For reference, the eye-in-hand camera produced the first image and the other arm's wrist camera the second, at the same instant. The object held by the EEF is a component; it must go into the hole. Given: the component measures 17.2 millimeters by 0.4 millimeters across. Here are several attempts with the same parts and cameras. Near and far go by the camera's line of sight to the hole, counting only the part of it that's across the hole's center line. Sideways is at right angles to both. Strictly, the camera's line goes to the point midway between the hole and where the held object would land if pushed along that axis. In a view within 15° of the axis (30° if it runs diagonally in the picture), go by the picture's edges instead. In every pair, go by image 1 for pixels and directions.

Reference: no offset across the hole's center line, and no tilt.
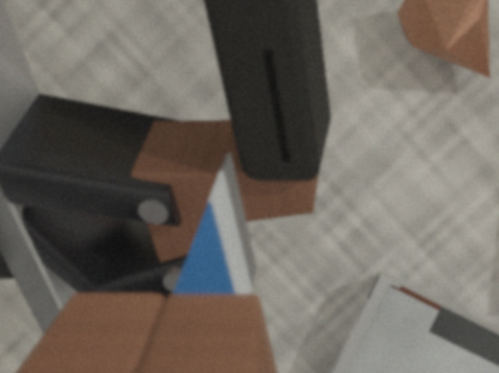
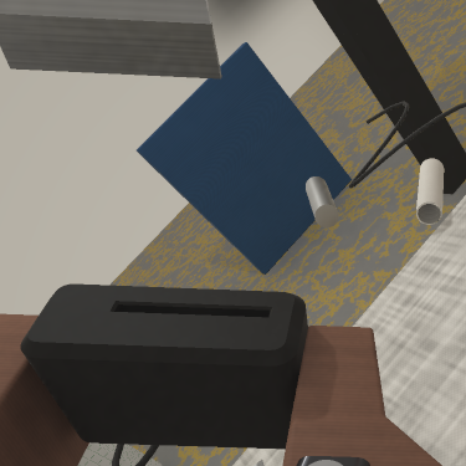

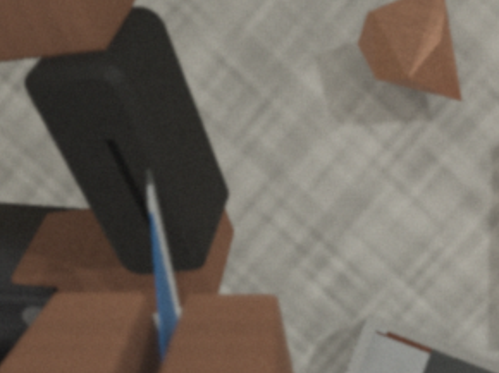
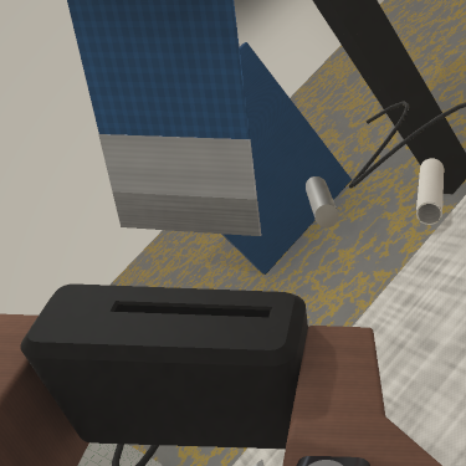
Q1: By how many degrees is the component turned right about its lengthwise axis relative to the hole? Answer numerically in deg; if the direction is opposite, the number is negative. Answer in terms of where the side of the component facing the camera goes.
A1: 11
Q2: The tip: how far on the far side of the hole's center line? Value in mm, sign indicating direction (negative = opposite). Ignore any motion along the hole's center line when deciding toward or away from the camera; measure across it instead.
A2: -3.2
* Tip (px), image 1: [162, 232]
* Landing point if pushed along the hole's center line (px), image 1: [177, 199]

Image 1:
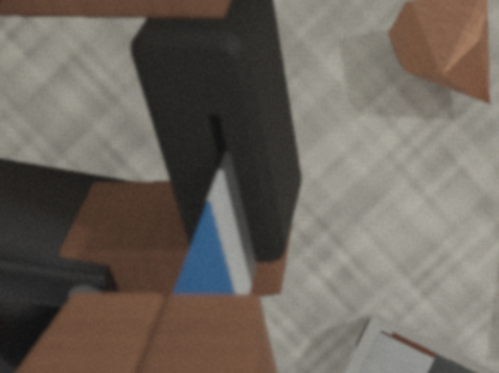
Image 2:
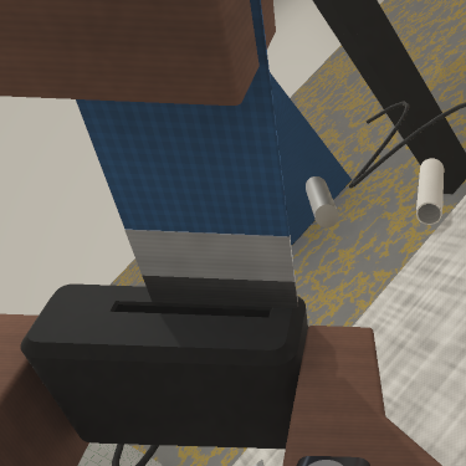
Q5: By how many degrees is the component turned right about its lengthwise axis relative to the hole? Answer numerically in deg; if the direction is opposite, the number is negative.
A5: 0
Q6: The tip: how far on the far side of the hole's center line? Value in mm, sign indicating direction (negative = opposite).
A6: 3.0
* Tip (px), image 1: [242, 212]
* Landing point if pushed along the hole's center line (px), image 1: [242, 211]

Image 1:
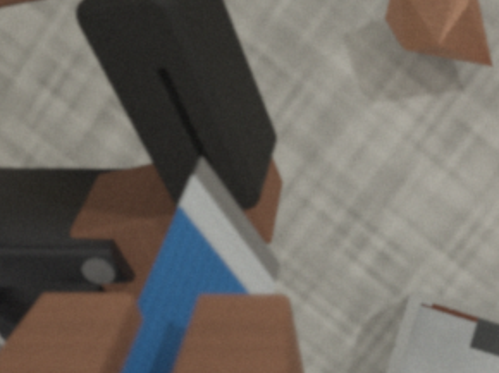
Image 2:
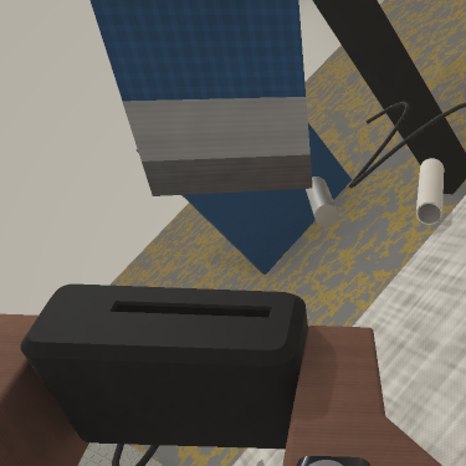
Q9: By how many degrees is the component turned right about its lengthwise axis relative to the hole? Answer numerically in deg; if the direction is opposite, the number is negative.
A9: -11
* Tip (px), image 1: [242, 213]
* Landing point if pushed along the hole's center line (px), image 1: [257, 164]

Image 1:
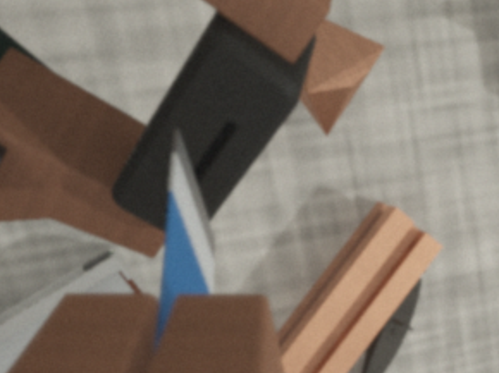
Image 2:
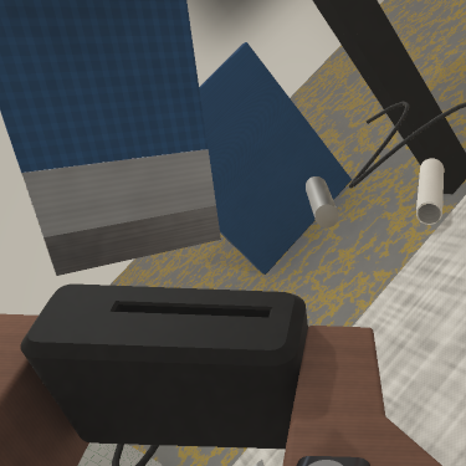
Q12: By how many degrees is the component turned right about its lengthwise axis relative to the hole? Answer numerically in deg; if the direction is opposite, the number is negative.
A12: -40
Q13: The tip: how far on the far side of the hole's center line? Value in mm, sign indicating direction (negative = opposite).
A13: -3.3
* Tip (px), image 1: [196, 188]
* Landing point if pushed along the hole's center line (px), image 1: [210, 155]
